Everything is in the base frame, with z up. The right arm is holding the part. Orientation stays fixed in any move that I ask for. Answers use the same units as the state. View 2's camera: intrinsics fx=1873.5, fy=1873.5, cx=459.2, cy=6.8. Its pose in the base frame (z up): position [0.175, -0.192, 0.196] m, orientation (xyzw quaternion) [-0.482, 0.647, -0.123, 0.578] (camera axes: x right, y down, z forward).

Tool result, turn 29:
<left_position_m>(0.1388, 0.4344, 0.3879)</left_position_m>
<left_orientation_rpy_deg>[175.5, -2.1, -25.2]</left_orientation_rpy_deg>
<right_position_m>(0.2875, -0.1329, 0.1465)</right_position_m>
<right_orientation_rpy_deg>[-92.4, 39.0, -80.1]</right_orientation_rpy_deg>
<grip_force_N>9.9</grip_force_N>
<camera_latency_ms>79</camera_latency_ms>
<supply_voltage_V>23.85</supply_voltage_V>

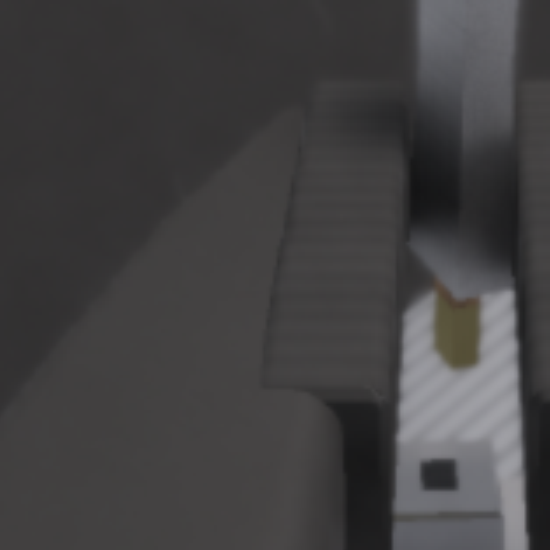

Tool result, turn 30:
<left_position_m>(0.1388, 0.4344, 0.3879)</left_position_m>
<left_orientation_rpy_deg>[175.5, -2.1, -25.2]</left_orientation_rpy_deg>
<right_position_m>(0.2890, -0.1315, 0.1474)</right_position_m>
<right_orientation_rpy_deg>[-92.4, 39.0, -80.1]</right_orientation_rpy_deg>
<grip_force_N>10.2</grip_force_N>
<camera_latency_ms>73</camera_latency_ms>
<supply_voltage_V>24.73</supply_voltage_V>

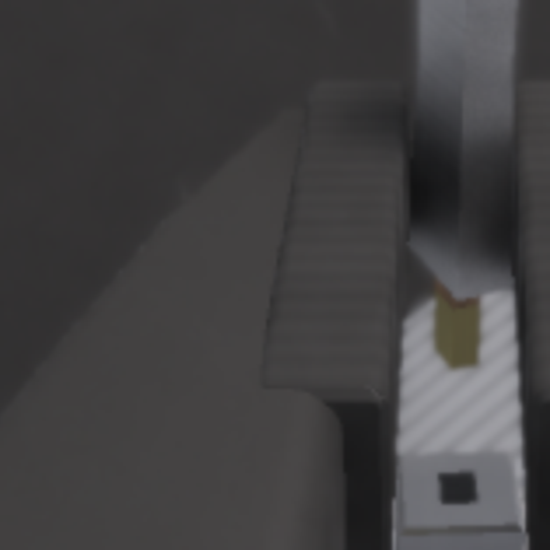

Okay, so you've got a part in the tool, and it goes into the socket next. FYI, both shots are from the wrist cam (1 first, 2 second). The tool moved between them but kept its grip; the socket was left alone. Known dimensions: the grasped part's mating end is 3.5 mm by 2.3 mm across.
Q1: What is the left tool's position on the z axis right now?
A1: 0.3879
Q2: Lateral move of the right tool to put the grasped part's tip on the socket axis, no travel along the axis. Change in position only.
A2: (-0.0018, -0.0006, -0.0001)
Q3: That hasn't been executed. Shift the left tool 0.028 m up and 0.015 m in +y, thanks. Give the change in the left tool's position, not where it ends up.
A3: (0.0000, 0.0150, 0.0280)
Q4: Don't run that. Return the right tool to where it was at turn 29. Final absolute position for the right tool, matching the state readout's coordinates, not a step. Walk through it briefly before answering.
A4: Now at (0.2890, -0.1315, 0.1474)
Move by (-0.0015, -0.0014, -0.0009)
x: 0.2890 - 0.0015 = 0.2875
y: -0.1315 - 0.0014 = -0.1329
z: 0.1474 - 0.0009 = 0.1465
So: (0.2875, -0.1329, 0.1465)
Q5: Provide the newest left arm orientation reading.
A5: [175.5, -2.1, -25.2]
